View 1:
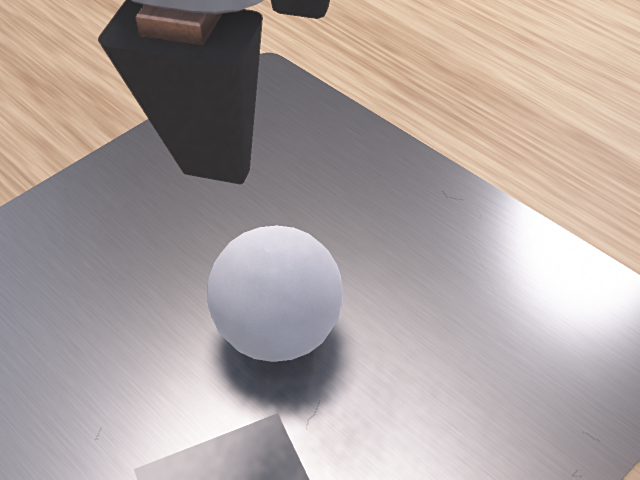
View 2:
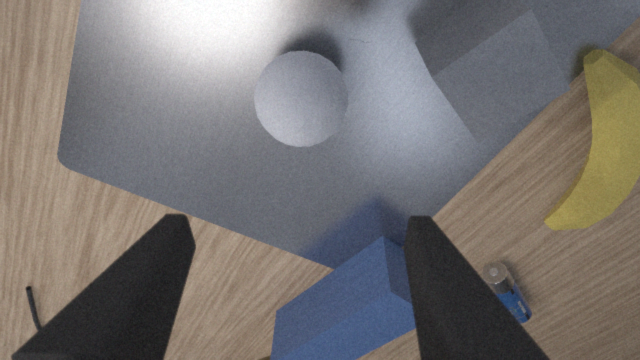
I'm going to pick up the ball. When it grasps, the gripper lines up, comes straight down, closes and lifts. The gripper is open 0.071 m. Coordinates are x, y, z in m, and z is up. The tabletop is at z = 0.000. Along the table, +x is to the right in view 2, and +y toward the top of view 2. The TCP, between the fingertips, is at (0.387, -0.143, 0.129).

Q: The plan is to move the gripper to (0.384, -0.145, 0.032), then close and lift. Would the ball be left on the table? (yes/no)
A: no

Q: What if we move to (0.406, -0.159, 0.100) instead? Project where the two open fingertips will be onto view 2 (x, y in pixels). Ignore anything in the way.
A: (265, 207) and (436, 209)

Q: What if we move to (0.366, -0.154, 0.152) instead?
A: (112, 308) and (344, 311)
